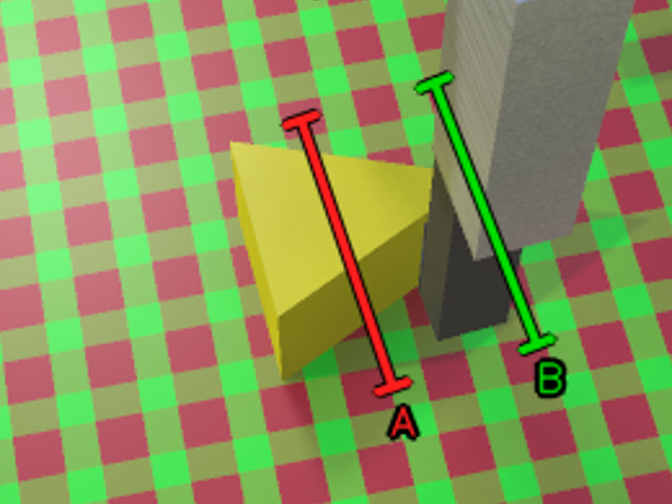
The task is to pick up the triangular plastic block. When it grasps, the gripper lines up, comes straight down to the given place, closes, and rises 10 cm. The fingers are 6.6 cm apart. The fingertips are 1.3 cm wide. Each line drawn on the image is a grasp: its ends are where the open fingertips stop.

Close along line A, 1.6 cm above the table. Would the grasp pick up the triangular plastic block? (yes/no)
yes
